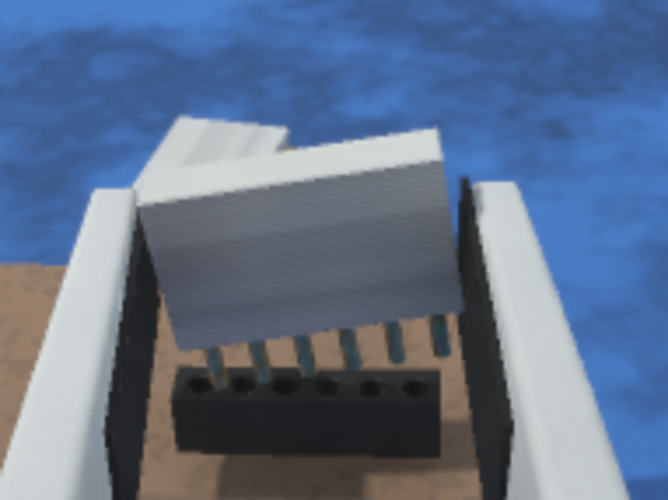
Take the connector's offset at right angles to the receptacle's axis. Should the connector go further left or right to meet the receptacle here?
left
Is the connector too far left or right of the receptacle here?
right
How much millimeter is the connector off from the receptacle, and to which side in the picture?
3 mm to the right
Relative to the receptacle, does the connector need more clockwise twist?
Yes.
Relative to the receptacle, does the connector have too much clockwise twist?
No.
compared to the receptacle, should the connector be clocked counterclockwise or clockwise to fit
clockwise
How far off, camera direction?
4 mm too close to the camera.
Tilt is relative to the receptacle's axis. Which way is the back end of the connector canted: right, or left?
It's canted left.
